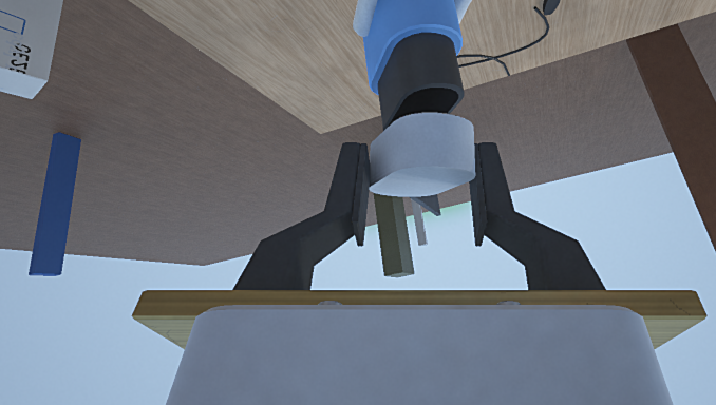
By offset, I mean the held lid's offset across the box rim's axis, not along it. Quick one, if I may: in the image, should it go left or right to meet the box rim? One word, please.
right
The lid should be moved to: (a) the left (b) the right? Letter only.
b
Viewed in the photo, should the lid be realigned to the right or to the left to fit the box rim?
Right
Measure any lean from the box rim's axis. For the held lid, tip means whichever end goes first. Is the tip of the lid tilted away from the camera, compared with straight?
No
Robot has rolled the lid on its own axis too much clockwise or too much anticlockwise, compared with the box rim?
clockwise
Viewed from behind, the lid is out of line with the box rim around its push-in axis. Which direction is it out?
Clockwise
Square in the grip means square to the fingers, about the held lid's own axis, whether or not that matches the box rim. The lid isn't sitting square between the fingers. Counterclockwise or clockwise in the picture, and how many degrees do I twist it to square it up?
Counterclockwise, 25°
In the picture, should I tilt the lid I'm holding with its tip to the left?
Yes
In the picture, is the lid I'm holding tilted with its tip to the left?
No
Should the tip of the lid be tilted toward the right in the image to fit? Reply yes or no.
no
